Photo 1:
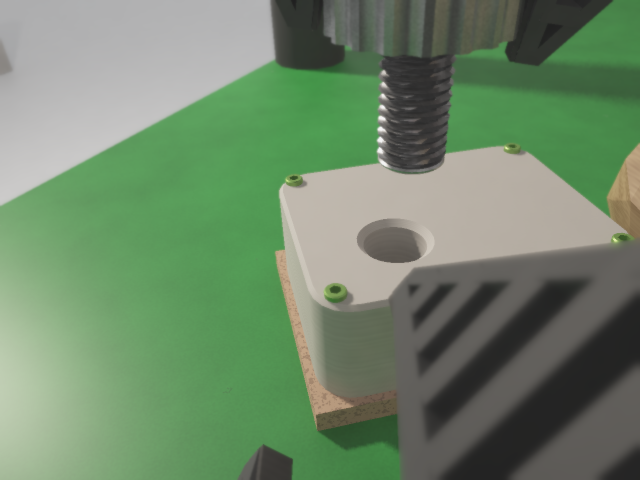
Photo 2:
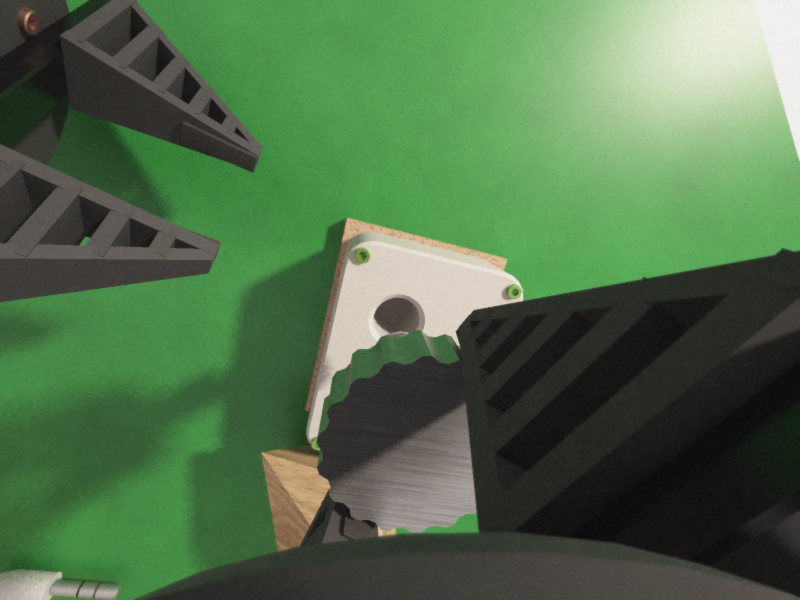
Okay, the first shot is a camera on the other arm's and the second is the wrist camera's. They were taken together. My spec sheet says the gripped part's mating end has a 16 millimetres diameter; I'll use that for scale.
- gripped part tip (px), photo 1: (410, 159)
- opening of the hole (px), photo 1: (395, 239)
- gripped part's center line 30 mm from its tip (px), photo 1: (419, 24)
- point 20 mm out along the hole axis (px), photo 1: (398, 170)
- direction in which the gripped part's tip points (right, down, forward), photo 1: [0.04, 0.81, 0.58]
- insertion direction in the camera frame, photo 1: [0.05, 0.81, 0.58]
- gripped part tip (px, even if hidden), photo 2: (399, 355)
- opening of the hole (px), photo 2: (396, 321)
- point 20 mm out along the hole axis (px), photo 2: (403, 344)
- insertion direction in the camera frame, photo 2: [-0.11, -0.28, 0.95]
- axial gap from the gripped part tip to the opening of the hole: 23.0 mm
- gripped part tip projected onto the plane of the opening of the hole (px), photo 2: (392, 327)
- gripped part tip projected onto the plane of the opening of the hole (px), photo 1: (406, 239)

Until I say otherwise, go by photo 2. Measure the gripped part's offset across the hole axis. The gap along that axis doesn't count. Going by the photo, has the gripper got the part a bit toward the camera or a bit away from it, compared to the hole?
A bit away from the camera, 1.9 mm.

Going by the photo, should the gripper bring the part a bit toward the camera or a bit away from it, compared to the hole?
A bit toward the camera, 1.9 mm.
